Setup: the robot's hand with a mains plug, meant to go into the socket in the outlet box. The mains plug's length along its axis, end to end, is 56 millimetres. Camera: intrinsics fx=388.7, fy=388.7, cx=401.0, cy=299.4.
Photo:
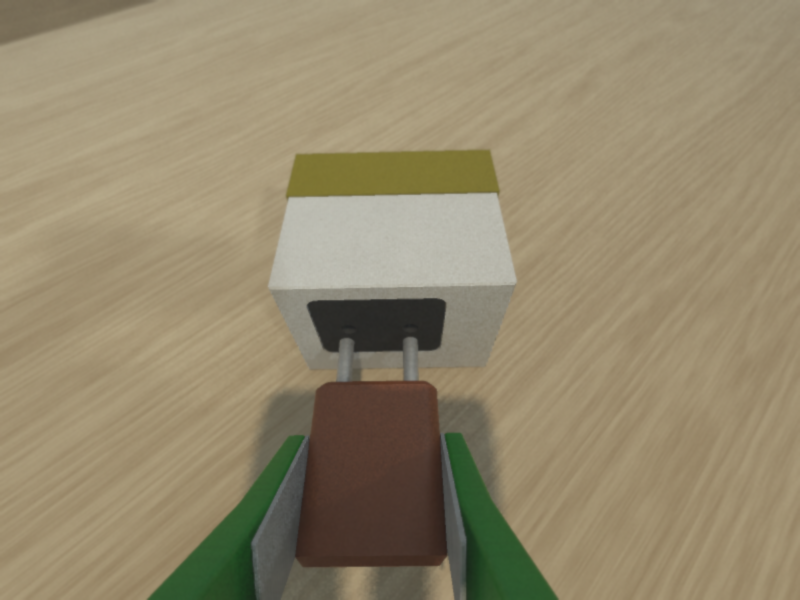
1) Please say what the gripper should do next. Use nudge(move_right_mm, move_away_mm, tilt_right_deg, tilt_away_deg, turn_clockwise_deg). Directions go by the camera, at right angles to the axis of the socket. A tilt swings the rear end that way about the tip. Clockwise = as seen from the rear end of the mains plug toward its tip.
nudge(0.1, 0.0, 0, 0, 0)
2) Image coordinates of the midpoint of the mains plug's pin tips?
(378, 340)
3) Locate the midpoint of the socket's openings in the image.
(379, 328)
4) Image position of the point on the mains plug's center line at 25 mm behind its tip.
(376, 423)
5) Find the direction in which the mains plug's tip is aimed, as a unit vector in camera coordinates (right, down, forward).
[-0.01, -0.82, 0.57]
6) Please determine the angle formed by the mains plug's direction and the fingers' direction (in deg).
46
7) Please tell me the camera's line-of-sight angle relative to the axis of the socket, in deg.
59
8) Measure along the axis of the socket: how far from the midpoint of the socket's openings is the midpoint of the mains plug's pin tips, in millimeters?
4 mm
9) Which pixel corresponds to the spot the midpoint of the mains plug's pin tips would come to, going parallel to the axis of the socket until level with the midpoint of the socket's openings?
(379, 328)
